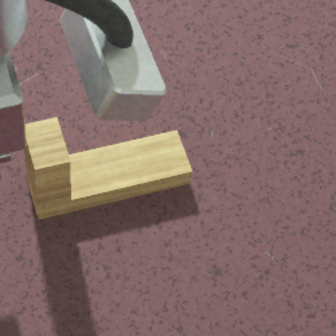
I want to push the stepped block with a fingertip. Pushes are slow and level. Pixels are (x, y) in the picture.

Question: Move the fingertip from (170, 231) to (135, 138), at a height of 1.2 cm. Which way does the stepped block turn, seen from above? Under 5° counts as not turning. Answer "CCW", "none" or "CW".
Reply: CCW
